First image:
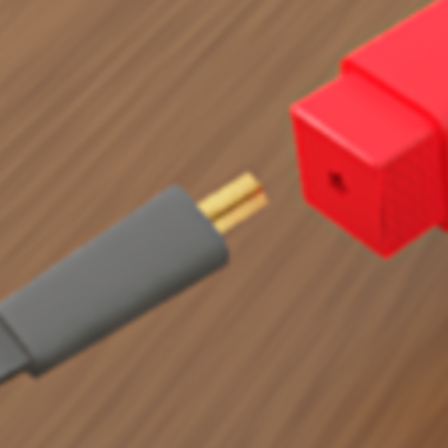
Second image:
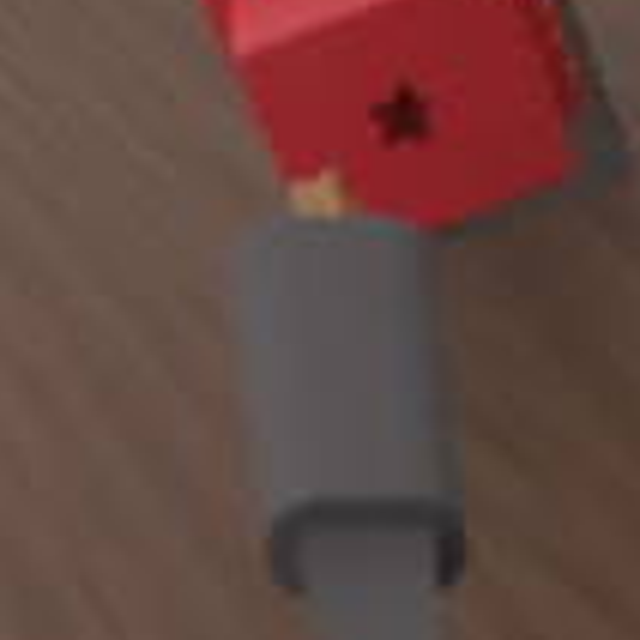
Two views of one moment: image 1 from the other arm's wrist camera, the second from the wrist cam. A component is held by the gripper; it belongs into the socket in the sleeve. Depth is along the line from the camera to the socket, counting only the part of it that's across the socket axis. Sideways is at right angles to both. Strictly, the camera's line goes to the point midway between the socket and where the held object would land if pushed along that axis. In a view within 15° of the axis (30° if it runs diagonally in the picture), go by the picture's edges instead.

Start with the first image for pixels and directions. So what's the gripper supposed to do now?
Twist the component 22.9° counterclockwise, as seen from its tail end. Move the component 5.6 mm down in the image and 3.4 mm closer to the camera. Then push it straight in.

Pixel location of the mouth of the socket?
[337, 184]

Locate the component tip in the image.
[256, 188]

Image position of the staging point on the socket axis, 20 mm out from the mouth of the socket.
[223, 259]

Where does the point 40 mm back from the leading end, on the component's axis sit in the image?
[6, 348]

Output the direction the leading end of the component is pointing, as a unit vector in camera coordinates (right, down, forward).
[0.68, -0.44, 0.58]

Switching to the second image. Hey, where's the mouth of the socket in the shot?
[405, 117]

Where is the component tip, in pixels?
[320, 198]

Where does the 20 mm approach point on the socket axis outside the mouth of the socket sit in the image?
[435, 263]

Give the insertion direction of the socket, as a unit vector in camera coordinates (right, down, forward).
[0.00, -0.45, 0.89]

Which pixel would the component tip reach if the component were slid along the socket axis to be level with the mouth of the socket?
[311, 135]

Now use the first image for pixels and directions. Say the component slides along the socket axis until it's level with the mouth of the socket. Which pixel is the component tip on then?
[307, 156]
